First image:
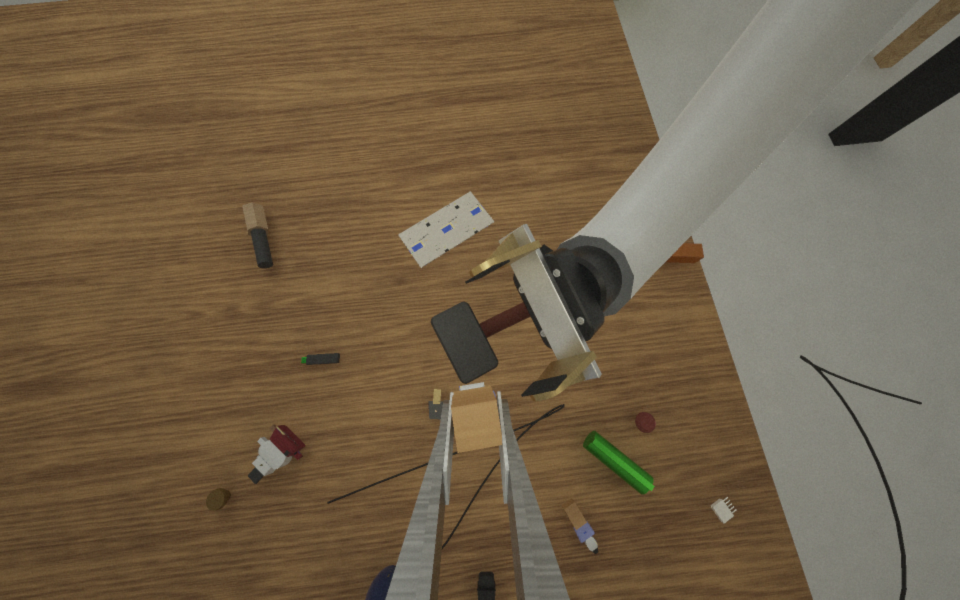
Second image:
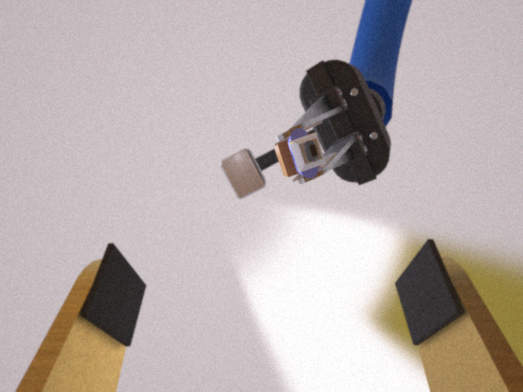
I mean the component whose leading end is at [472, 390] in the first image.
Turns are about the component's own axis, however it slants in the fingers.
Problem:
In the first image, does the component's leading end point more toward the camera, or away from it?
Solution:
Away

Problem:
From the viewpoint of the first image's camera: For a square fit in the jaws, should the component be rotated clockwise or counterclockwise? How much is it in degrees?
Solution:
Clockwise, 8.4 degrees
